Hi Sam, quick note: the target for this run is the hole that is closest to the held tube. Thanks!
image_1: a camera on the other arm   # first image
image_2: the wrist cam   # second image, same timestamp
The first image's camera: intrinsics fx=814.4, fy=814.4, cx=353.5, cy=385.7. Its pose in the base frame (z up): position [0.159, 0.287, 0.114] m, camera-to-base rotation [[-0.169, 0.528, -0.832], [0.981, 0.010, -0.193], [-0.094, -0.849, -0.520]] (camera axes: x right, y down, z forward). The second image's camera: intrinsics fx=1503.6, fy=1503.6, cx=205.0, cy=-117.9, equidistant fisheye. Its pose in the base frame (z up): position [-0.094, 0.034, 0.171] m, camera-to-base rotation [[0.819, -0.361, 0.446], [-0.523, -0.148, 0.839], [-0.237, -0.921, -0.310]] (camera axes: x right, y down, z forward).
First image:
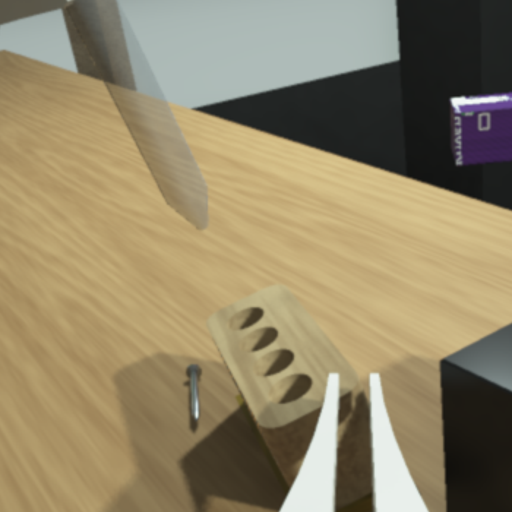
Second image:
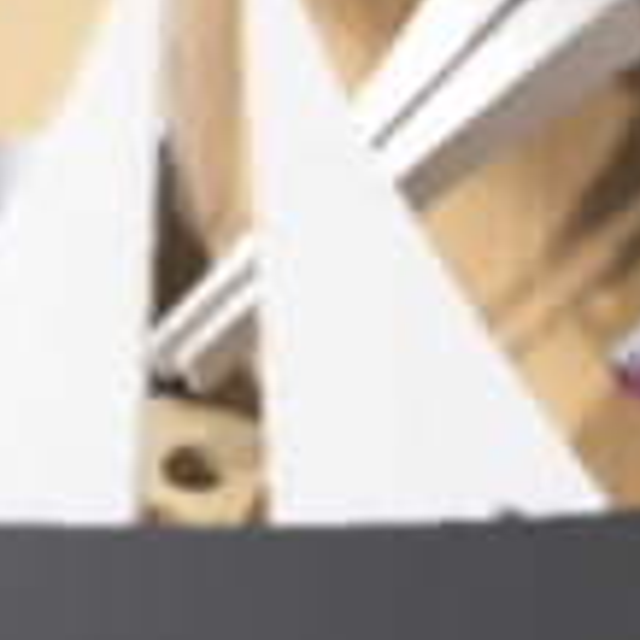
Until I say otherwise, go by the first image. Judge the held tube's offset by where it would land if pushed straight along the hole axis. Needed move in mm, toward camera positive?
-1 mm
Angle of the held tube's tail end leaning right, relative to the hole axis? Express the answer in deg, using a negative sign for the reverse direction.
-2
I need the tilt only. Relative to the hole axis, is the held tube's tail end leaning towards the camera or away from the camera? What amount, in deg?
1 degree towards
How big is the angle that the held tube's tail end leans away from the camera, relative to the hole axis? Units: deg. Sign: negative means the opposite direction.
-1
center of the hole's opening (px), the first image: (290, 388)
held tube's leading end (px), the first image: (203, 227)
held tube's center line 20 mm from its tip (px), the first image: (164, 149)
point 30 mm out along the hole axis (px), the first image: (248, 296)
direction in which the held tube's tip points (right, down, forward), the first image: [0.32, 0.75, 0.58]
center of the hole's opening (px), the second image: (196, 467)
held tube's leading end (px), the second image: (205, 238)
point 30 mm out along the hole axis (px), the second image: (189, 341)
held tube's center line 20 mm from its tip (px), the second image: (205, 130)
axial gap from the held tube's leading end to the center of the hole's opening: 52 mm
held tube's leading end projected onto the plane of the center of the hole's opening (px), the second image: (215, 467)
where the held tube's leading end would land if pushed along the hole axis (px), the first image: (281, 395)
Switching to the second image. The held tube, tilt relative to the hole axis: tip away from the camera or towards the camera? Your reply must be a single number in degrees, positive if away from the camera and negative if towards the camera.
0
